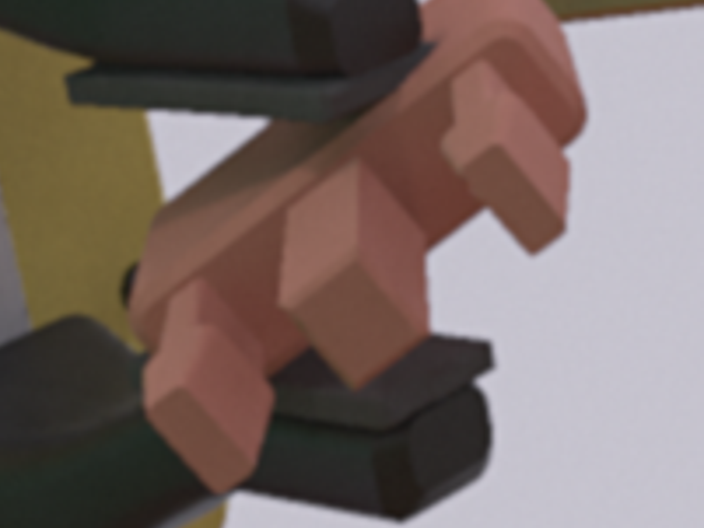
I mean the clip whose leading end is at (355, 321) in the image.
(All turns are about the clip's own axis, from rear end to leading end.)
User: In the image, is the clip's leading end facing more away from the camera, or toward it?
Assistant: Toward
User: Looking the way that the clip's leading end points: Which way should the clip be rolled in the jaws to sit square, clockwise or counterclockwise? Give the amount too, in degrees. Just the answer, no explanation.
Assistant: 29° counterclockwise
